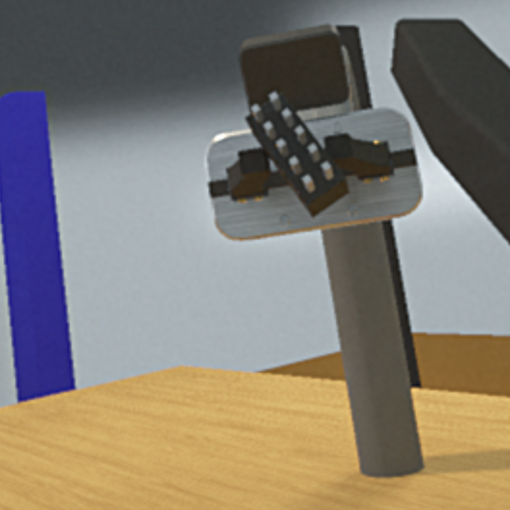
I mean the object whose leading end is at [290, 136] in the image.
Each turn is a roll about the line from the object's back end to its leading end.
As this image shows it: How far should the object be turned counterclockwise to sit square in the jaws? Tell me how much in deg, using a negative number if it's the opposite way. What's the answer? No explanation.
-26

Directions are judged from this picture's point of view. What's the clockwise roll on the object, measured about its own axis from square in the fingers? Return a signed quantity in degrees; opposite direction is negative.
-26
